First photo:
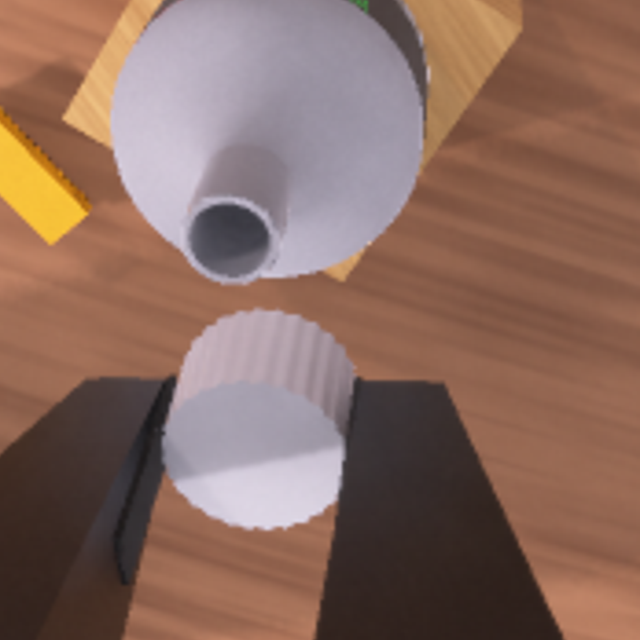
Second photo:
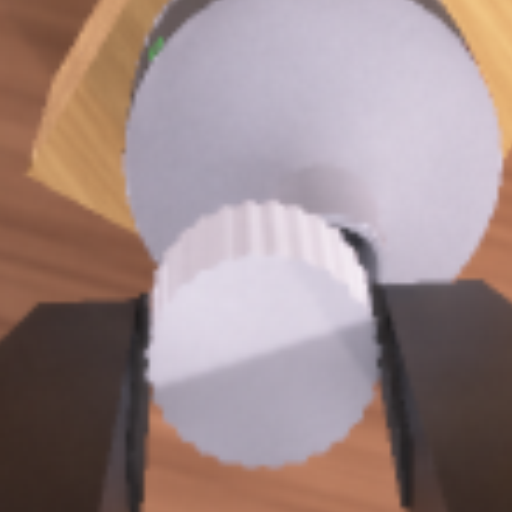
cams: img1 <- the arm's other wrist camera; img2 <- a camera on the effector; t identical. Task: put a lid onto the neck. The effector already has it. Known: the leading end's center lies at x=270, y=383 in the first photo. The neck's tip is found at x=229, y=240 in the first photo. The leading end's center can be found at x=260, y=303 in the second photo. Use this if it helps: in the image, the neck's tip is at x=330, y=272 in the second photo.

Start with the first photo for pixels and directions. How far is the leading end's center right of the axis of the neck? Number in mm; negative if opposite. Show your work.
Leading end at x=270, y=383, neck at x=229, y=240
Gap along the axis ≈ 19.5 mm
Pushed straight on, it lands at x=292, y=287
Its miss has a component of 72.9 px right
Scale that way ≈ 9.26 px/mm
Offset = 72.9 / 9.26 = 7.9 mm
Final answer: 7.9
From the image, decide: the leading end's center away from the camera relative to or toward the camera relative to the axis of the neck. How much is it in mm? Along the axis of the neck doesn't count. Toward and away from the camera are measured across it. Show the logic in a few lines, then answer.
The first photo: leading end at x=270, y=383, neck at x=229, y=240
The second photo: leading end at x=260, y=303, neck at x=330, y=272
Let g be the gap along the axis, d the offset away from the first photo's camera, and s the offset to the right in the first photo
s ≈ 7.9 mm
In the first photo it looks 12.0 mm out along the axis: 0.48 g + 0.88 d - 0.05 s = 12.0
In the second photo it looks 1.6 mm out along the axis: 0.38 g - 0.85 d - 0.37 s = 1.6
Solving: g = 19.6 mm, d = 3.4 mm
Final answer: away, 3.4 mm
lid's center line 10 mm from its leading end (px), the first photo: x=257, y=444
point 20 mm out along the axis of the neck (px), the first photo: x=198, y=334
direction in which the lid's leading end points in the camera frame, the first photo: [0.01, -0.41, 0.91]
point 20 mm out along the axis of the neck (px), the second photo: x=344, y=367
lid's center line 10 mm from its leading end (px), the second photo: x=263, y=352
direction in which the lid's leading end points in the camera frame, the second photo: [0.03, -0.28, 0.96]
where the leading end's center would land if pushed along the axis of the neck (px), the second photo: x=255, y=217
